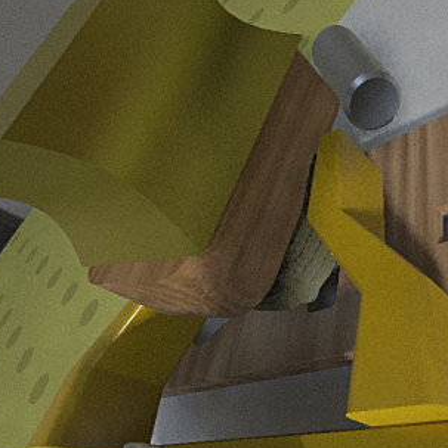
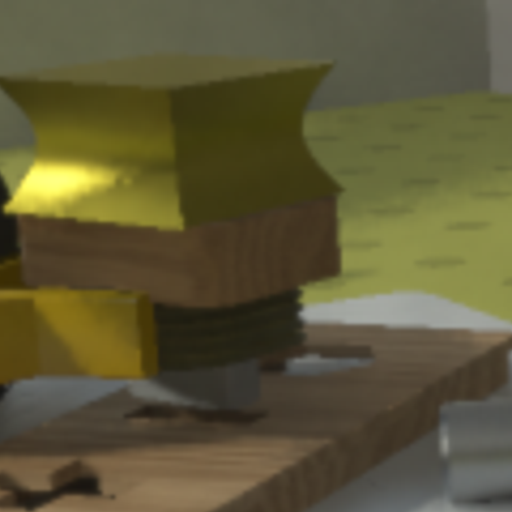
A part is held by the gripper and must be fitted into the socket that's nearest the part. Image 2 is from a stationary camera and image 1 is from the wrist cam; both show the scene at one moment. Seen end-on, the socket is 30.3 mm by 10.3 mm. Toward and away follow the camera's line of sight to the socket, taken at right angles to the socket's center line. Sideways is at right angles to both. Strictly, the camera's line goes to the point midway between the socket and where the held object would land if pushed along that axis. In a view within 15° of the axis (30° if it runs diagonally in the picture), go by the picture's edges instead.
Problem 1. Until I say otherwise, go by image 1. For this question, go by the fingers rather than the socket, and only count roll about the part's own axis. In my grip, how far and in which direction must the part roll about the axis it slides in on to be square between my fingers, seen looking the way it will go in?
14° counterclockwise

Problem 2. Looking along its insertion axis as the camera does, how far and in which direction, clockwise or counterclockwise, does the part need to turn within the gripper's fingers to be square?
It needs to turn 14° counterclockwise in the fingers.

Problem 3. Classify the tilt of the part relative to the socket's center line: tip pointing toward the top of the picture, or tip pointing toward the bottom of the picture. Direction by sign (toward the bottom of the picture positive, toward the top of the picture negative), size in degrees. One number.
0

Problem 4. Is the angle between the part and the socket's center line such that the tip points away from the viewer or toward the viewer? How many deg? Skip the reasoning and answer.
0°

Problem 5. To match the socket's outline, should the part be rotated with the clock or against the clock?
against

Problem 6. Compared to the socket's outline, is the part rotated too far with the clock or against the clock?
with
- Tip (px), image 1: (318, 254)
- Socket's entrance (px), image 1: (326, 261)
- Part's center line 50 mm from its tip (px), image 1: (152, 131)
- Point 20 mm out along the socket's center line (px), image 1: (275, 223)
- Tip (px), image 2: (195, 398)
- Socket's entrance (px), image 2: (196, 414)
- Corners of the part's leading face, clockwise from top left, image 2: (130, 395), (162, 385), (261, 400), (229, 411)
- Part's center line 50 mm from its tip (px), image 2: (174, 163)
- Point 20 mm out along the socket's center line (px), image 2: (188, 322)
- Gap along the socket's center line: 4 mm
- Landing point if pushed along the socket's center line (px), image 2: (196, 415)
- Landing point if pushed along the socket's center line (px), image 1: (326, 261)
